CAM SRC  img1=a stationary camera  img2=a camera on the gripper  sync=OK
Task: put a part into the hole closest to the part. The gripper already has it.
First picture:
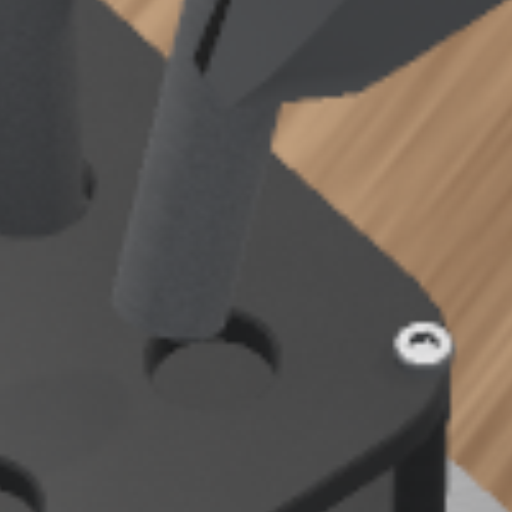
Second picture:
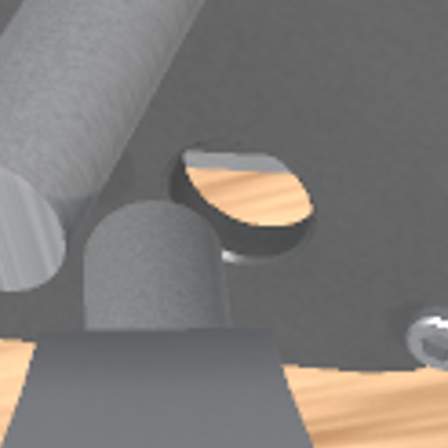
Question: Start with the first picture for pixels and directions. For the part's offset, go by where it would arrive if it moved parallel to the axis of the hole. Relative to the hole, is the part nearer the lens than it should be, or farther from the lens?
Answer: Nearer

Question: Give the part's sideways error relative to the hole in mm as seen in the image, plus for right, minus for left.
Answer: -3.8 mm

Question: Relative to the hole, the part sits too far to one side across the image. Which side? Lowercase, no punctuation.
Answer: left

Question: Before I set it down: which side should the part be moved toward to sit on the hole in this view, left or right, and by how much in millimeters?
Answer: Right, 3.8 millimeters

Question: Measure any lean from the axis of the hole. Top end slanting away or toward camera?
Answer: away

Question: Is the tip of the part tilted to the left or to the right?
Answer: The tip is tilted to the left.

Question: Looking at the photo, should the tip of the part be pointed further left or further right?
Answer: It should be pointed further right.
